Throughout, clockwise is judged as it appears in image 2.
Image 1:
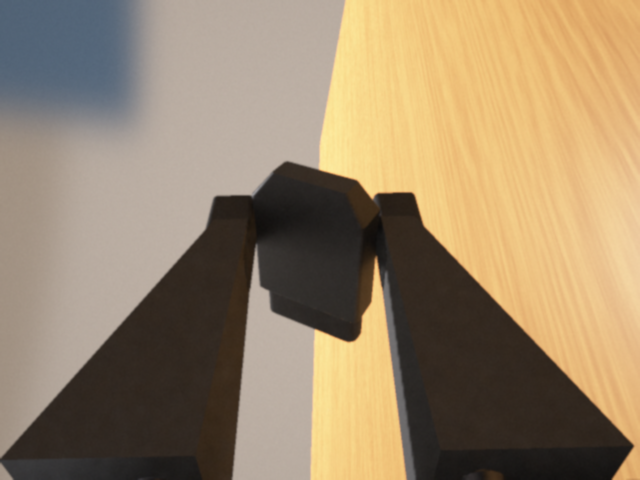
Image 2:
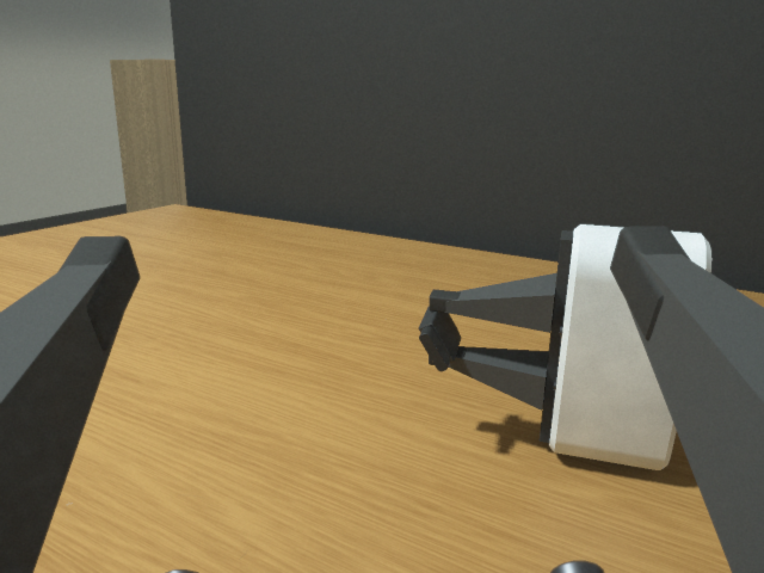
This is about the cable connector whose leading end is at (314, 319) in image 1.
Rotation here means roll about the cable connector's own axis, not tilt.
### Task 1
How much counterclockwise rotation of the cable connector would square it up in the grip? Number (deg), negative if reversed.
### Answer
-29.6
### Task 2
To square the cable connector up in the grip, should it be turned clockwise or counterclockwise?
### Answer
clockwise
